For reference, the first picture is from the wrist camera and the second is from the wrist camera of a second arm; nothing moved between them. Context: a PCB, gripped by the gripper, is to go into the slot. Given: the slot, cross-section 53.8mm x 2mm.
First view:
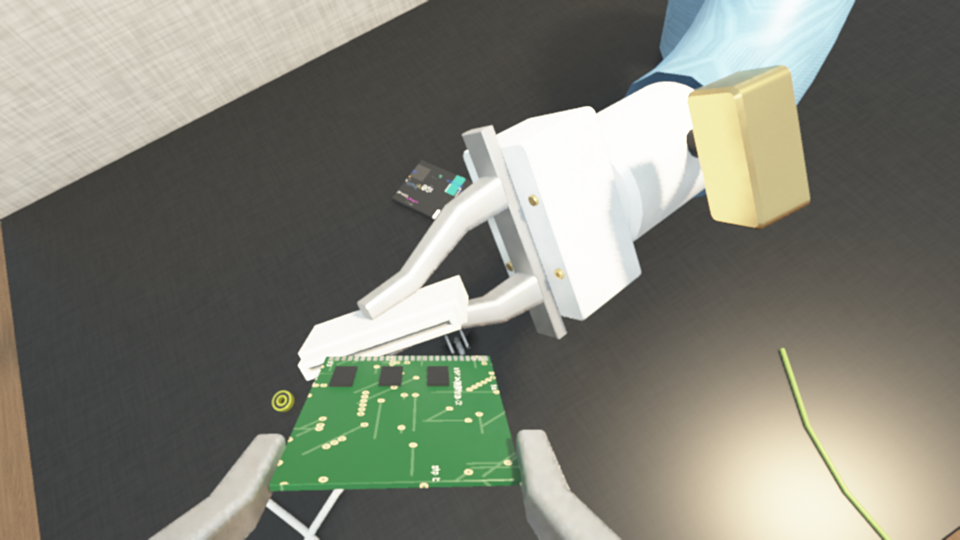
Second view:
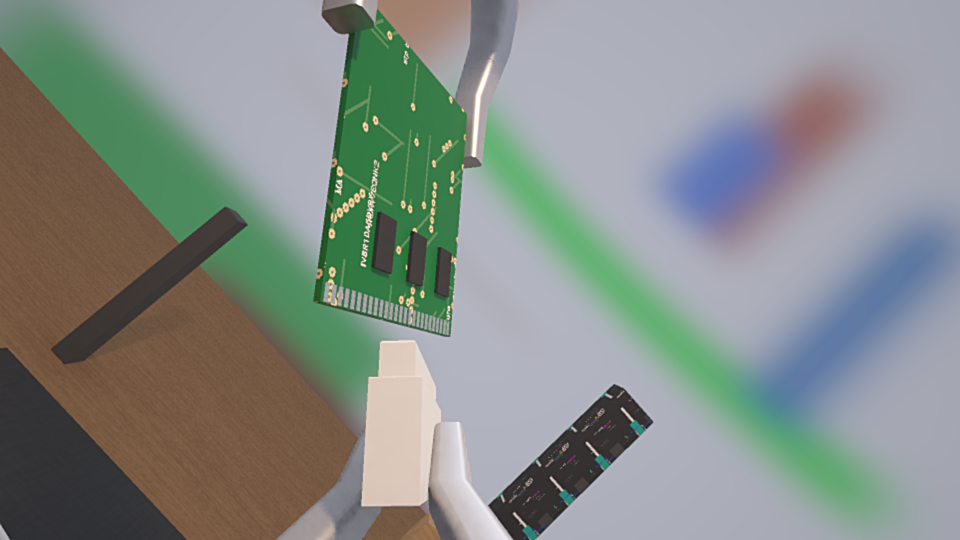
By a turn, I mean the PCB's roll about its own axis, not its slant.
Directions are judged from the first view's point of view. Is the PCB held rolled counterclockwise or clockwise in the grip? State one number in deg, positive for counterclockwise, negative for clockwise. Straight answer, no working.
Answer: -2
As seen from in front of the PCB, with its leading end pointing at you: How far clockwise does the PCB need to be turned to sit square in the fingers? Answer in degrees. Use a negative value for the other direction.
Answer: 2
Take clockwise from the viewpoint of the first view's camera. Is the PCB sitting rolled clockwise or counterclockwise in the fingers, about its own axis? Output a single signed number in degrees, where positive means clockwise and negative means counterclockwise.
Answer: 2
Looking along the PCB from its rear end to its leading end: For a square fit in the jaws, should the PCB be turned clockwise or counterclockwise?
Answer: counterclockwise
